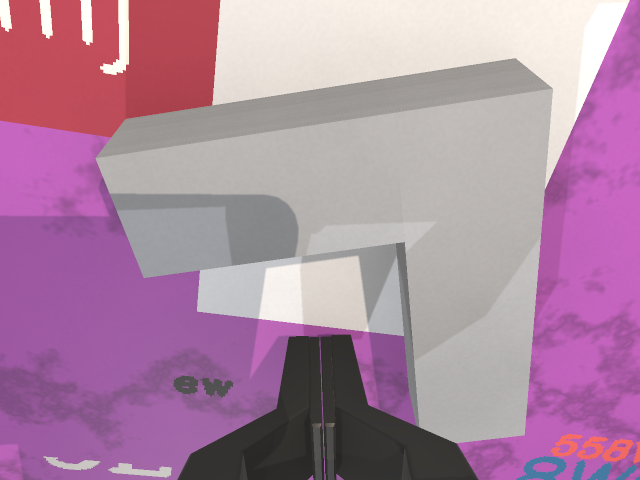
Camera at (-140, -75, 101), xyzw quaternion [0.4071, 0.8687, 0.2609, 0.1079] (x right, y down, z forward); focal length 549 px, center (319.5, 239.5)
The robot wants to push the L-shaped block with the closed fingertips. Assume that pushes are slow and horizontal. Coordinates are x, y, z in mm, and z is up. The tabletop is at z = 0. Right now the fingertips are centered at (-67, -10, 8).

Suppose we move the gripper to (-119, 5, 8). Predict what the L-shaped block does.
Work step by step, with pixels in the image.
The push goes from (321, 370) to (535, 265).
In the image, it goes mostly right.
The center of mass is at (394, 245).
The push's line passes below the center of mass.
Pushing right, below the center of mass, turns it counterclockwise.
Answer: It slides, and turns counterclockwise by about 45° (seen from above).

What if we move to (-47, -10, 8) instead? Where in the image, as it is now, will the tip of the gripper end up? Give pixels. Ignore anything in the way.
(269, 414)

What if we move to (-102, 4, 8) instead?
(467, 311)

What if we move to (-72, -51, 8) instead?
(187, 268)
